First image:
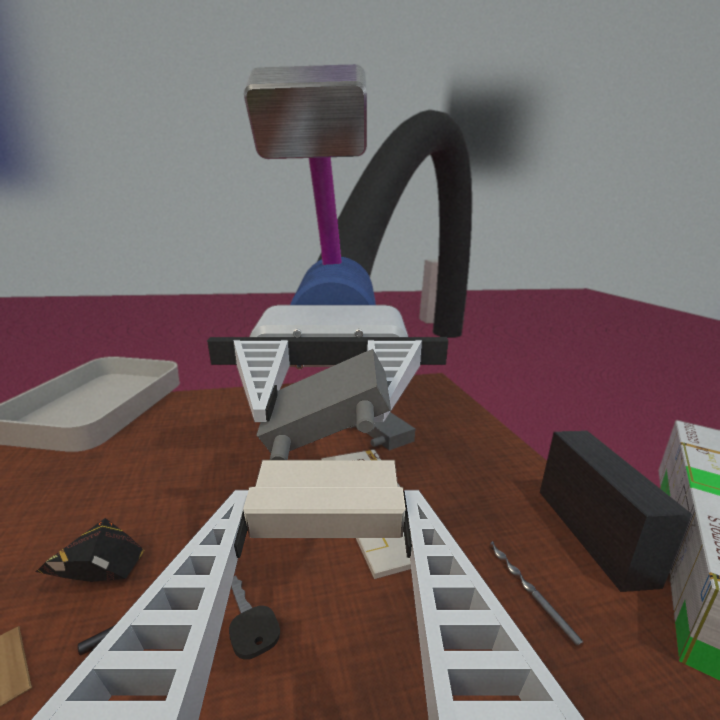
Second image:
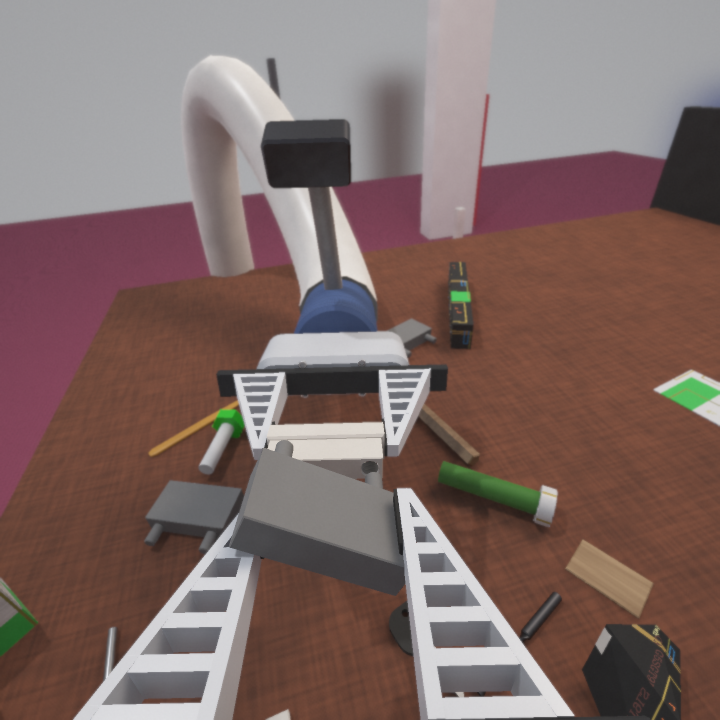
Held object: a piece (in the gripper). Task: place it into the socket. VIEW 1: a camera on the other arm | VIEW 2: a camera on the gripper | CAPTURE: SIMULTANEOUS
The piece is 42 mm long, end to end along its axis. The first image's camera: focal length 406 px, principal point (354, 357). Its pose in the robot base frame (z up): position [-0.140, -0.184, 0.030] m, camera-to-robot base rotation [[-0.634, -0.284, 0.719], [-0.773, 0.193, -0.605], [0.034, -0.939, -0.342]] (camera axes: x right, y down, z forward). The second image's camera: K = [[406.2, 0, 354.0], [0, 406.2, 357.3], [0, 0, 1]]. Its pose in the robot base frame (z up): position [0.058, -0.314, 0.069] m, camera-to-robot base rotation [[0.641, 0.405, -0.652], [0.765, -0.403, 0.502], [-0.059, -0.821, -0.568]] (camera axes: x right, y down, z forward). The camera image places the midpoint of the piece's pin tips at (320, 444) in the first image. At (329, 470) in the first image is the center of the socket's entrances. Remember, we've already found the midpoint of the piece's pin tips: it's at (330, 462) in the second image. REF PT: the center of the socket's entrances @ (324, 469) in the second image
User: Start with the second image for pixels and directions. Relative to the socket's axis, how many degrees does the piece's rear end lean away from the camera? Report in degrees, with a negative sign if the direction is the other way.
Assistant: 1
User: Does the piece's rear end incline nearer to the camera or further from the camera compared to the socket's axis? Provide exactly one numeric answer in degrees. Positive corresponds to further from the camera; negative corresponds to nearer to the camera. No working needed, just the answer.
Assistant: 1
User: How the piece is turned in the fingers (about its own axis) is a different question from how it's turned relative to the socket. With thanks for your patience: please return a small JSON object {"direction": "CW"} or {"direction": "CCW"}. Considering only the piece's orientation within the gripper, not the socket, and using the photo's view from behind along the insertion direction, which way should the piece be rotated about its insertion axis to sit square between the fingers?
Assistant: {"direction": "CCW"}
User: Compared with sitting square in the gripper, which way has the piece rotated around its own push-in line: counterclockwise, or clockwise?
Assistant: It has rotated clockwise, by 27 degrees.
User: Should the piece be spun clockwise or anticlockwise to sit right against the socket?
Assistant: anticlockwise
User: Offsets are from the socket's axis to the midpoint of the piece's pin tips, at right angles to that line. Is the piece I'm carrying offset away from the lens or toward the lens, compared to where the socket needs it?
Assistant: It's offset toward the lens.
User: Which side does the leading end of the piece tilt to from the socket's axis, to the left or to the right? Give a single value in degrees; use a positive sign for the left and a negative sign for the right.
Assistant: 1
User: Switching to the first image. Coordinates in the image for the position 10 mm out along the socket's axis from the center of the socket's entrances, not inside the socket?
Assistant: (330, 451)
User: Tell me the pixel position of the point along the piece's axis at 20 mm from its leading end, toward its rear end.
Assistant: (323, 412)
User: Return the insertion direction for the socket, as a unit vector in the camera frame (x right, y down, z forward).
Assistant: [0.00, 0.50, -0.86]
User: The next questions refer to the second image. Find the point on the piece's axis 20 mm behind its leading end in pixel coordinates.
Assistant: (327, 501)
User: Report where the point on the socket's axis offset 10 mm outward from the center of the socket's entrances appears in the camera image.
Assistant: (322, 487)
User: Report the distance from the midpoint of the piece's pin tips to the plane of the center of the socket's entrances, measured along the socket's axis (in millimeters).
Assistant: 5
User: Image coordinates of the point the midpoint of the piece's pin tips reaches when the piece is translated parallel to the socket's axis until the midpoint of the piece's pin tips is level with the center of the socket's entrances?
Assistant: (330, 454)
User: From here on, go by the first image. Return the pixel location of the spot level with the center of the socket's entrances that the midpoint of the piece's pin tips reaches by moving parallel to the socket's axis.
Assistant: (319, 454)
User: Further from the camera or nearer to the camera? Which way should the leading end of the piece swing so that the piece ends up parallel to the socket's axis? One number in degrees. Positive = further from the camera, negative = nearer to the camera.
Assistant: 1
